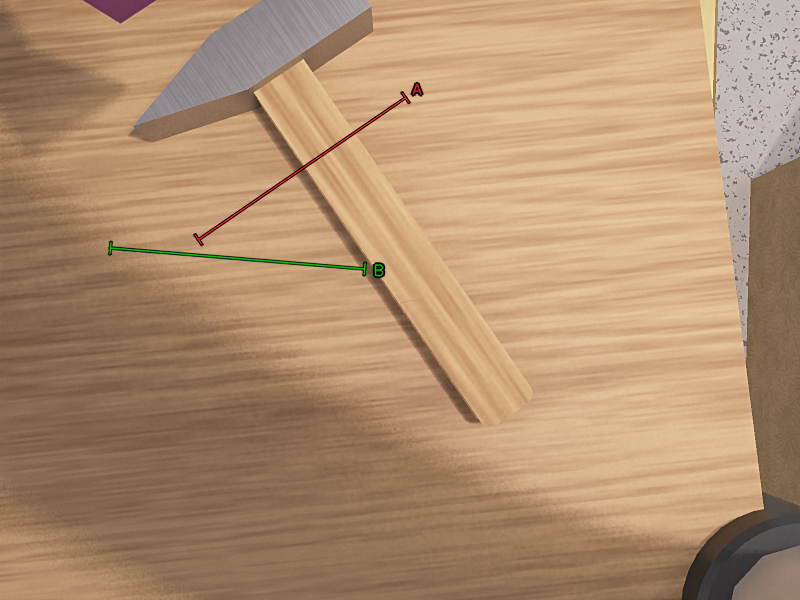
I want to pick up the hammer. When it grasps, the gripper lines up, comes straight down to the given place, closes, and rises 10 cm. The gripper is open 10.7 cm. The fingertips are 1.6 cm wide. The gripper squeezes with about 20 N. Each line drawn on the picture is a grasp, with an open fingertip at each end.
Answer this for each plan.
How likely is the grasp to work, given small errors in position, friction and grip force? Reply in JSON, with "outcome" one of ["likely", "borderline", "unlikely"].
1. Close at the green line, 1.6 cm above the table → {"outcome": "unlikely"}
